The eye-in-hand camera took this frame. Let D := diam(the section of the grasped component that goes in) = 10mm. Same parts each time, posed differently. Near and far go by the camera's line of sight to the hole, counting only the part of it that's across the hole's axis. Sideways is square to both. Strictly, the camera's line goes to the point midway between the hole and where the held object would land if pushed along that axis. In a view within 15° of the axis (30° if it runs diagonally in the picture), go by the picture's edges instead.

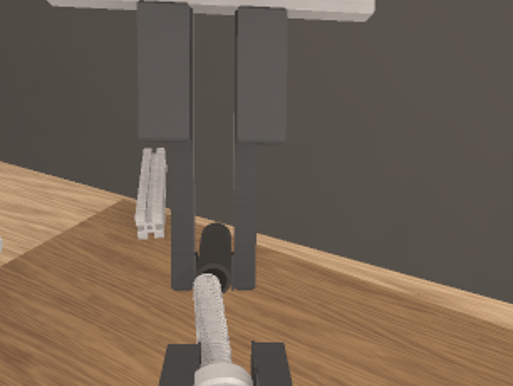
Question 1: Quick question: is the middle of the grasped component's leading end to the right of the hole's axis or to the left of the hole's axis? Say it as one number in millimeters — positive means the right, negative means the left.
-2
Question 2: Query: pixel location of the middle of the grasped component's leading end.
(206, 284)
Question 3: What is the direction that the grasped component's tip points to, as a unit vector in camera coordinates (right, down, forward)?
[-0.20, -0.43, 0.88]
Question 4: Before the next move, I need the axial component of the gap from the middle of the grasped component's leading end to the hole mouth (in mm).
5

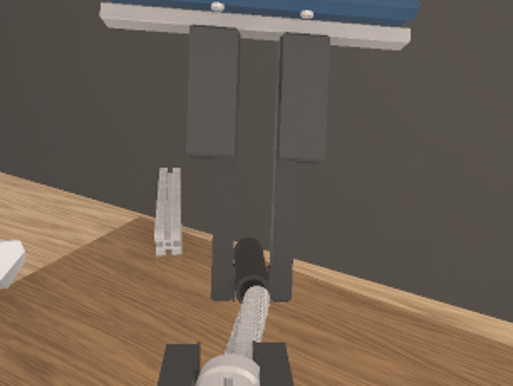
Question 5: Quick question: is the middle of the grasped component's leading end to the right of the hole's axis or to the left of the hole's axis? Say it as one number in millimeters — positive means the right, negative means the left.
2
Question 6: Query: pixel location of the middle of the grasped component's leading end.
(257, 297)
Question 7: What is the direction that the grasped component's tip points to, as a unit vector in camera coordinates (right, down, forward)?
[0.06, -0.30, 0.95]
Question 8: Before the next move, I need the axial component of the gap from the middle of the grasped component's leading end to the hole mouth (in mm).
9

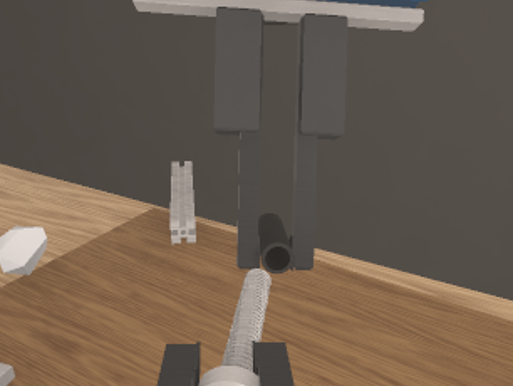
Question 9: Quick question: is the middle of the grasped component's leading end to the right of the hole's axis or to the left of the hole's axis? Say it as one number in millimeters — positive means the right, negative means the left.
-9
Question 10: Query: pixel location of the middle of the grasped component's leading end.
(258, 279)
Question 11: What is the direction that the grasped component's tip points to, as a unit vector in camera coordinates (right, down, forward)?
[0.07, -0.47, 0.88]
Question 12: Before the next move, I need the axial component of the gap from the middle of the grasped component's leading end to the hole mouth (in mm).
22

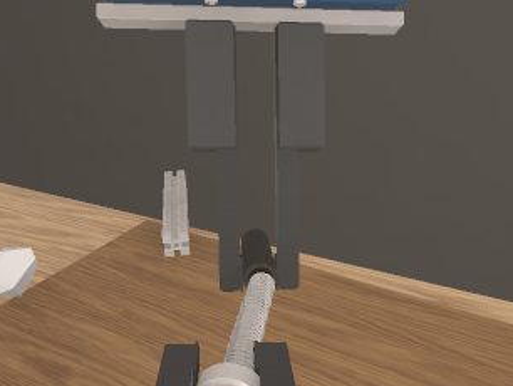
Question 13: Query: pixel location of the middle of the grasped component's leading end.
(262, 283)
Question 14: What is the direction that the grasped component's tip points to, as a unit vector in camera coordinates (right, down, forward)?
[0.10, -0.43, 0.90]
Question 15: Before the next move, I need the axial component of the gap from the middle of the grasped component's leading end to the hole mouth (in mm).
12

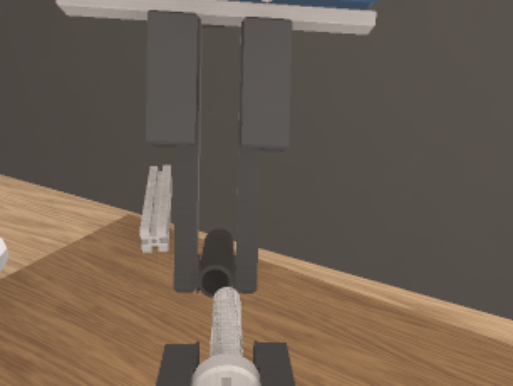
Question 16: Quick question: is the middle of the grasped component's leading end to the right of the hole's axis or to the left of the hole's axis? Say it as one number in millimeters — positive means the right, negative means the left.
5
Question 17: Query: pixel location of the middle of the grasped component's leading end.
(226, 298)
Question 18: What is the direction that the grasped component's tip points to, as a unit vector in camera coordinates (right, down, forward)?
[-0.11, -0.29, 0.95]
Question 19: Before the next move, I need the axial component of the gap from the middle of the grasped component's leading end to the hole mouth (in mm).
6

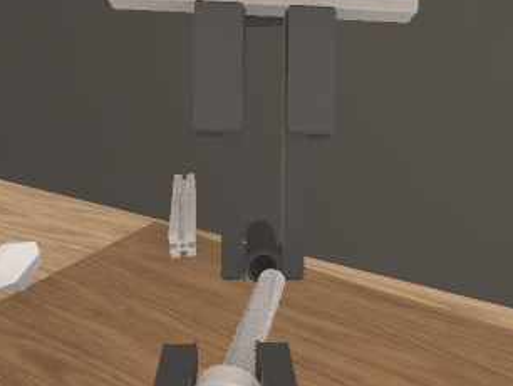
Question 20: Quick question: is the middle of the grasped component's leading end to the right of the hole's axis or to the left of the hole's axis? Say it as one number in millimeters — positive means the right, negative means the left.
3
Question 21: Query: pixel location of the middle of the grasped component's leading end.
(272, 279)
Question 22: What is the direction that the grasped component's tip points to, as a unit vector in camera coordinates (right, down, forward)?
[0.18, -0.47, 0.87]
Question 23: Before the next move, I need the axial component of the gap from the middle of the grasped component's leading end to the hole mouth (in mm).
7

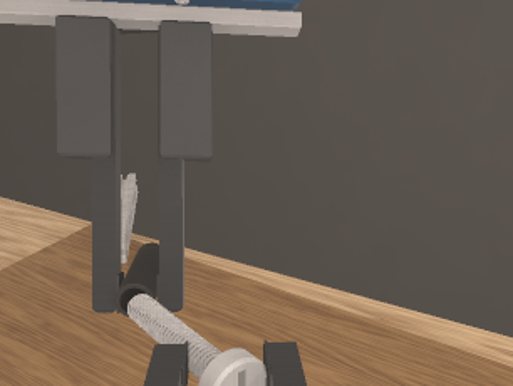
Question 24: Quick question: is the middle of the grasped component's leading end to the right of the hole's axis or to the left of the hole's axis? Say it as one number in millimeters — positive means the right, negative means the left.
2
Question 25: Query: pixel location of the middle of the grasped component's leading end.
(139, 306)
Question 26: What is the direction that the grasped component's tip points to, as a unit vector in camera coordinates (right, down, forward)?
[-0.65, -0.26, 0.72]
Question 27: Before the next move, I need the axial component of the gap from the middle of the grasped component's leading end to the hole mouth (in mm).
4

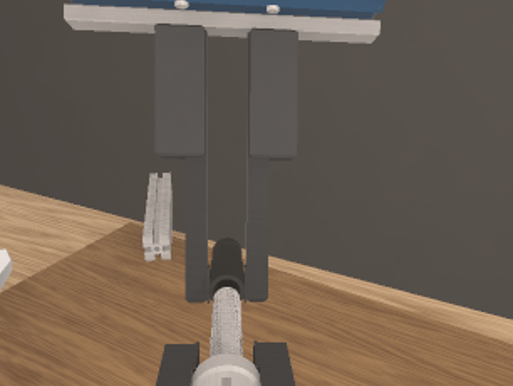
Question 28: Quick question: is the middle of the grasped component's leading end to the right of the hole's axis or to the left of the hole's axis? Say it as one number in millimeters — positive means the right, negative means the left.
0
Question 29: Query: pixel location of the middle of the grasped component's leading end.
(226, 298)
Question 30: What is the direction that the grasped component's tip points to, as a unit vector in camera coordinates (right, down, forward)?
[-0.11, -0.29, 0.95]
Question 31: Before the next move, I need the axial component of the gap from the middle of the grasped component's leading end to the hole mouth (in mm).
6
